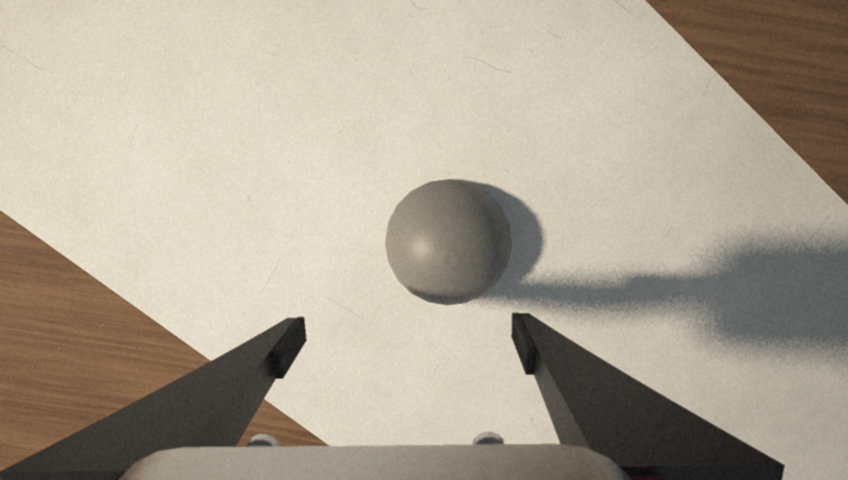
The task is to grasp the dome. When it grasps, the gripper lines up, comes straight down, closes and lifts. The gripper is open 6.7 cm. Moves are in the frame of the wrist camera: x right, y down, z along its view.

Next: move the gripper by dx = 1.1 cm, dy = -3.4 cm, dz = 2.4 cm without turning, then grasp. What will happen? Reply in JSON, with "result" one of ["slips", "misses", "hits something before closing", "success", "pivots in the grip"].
{"result": "slips"}

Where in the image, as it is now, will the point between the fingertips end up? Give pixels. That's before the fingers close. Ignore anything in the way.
[439, 225]

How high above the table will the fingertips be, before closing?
1.4 cm

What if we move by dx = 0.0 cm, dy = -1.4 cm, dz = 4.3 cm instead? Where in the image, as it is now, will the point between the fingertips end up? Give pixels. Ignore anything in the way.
[411, 274]

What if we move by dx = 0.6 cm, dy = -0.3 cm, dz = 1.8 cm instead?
[426, 307]

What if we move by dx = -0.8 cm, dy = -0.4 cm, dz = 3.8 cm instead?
[391, 297]
